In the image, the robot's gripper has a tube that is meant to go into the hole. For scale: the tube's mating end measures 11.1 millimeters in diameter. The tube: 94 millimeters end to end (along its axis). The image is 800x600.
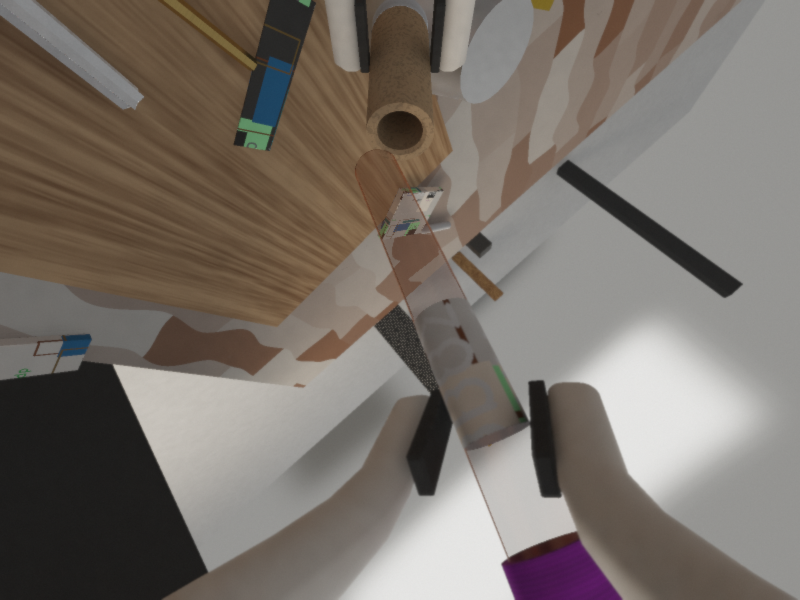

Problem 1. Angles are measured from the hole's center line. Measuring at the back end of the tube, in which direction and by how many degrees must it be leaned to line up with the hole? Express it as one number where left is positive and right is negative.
+18°
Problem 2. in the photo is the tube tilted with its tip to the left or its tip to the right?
left
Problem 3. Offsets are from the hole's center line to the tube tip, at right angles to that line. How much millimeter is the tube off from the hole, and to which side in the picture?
6.3 mm to the left
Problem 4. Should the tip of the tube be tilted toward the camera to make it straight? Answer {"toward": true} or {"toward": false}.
{"toward": true}
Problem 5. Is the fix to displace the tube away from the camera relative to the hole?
No
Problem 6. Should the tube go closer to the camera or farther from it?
Closer
